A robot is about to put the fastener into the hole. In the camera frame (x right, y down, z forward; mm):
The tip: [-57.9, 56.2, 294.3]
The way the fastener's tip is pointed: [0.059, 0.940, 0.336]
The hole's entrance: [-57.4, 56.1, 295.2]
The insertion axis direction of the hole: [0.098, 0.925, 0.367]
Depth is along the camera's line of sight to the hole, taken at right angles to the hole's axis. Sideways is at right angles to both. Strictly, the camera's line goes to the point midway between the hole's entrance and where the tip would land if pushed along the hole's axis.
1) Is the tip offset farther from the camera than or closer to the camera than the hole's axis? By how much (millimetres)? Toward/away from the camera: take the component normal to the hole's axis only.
1 mm closer

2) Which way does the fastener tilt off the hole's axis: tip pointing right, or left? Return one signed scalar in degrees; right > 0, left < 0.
-2.7

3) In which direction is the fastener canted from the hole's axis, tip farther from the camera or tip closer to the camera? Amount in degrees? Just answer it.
1.3 degrees closer

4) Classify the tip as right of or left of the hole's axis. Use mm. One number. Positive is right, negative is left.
-1
